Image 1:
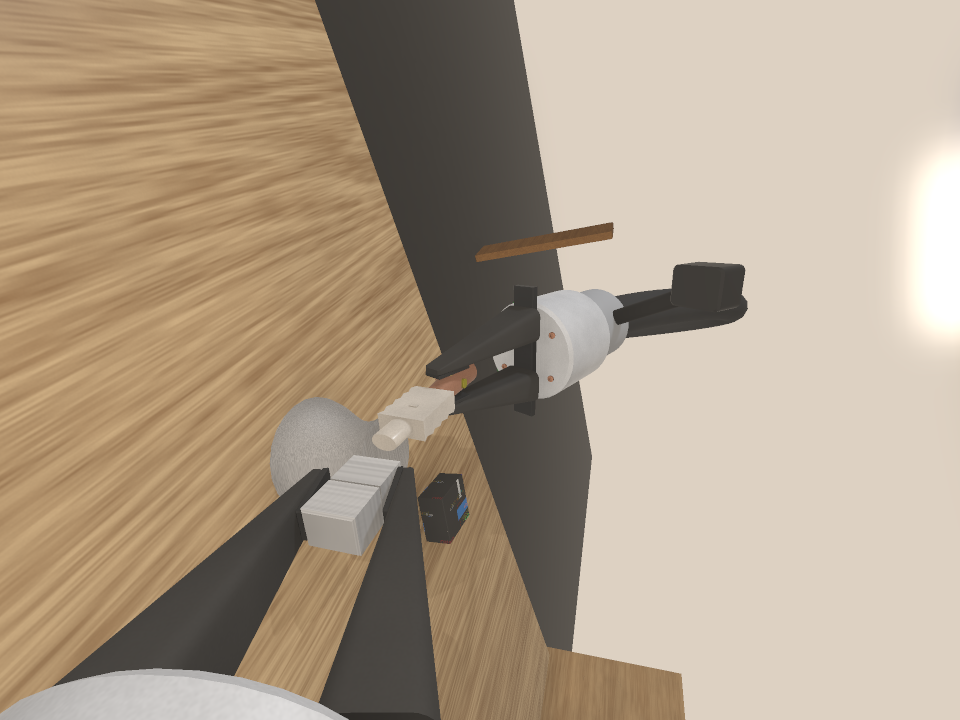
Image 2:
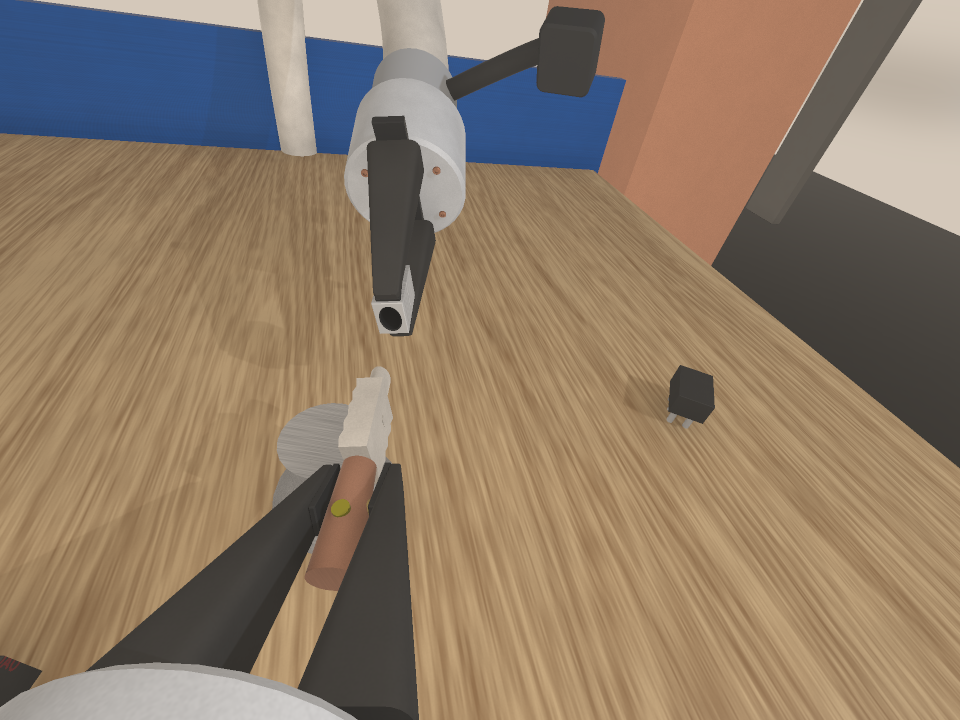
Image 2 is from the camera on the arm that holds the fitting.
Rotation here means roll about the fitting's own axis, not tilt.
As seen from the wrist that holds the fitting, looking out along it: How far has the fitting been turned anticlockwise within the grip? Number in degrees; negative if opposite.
0
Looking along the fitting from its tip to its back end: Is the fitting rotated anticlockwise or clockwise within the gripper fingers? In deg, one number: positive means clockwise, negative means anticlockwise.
0
